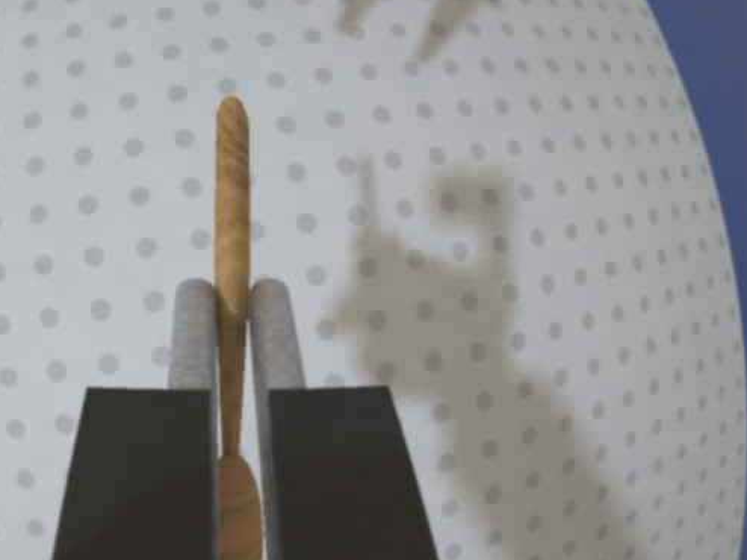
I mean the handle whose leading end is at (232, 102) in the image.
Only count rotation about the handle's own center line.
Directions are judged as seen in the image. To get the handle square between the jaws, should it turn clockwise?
Yes
